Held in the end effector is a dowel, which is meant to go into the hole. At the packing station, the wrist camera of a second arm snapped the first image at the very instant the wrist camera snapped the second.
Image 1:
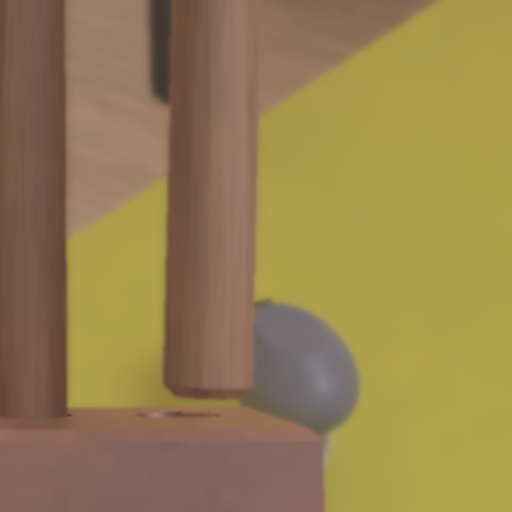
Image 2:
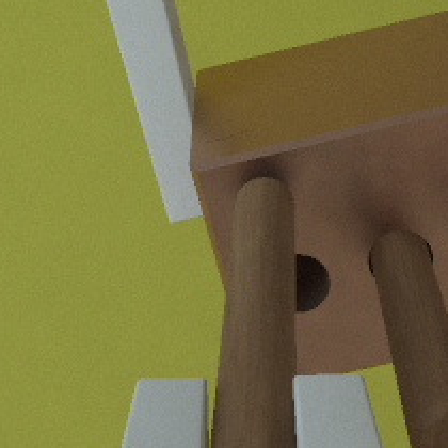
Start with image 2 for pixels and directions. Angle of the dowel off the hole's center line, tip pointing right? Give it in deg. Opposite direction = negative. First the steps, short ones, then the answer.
Tip at [265, 202]
50 mm back along its center line: [254, 424]
If it were straight, that would be at [276, 434]
The difference has a component of 21.5 px left
At about 11.5 px/mm, that's 21.5 / 11.5 = 1.9 mm
Its tail end leans asin(1.9 / 50) = 2° that way, so its tip points right
Final answer: 2

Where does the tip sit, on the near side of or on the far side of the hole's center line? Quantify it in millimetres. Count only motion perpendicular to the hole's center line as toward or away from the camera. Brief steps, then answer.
Image 2: tip at [265, 202], hole at [297, 283]
Image 1: tip at [206, 397], hole at [175, 414]
Let g be the gap along the axis, d the offset away from image 2's camera, and s the offset to the right in image 2
s ≈ -3.3 mm
In image 2 it looks -10.1 mm out along the axis: 0.45 g + 0.89 d + 0.02 s = -10.1
In image 1 it looks 1.4 mm out along the axis: 1.0 g + 0.06 d = 1.4
Solving: g = 2.1 mm, d = -12.4 mm
Final answer: 12.4 mm to the near side

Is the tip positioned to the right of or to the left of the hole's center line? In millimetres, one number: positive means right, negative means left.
-3.3

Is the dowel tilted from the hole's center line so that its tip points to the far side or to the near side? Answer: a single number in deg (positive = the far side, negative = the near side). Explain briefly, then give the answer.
If it were straight, the dowel would be seen about 24° from end-on
It's seen about 23° from end-on
Its tail end leans 24 - 23 = 1° to the near side, so its tip points to the far side
Final answer: 1
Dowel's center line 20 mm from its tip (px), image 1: [212, 151]
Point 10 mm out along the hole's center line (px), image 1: [173, 303]
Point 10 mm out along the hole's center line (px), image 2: [301, 322]
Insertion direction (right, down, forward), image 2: [-0.02, -0.28, 0.96]
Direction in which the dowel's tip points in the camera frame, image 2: [0.02, -0.26, 0.96]
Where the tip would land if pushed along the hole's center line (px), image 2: [264, 195]
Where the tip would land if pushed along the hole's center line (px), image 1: [207, 424]

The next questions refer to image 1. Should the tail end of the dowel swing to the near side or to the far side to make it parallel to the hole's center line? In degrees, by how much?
1° to the far side

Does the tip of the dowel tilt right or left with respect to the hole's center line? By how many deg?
2° left

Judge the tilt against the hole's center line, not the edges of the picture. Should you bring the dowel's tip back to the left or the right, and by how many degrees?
The right, 2°
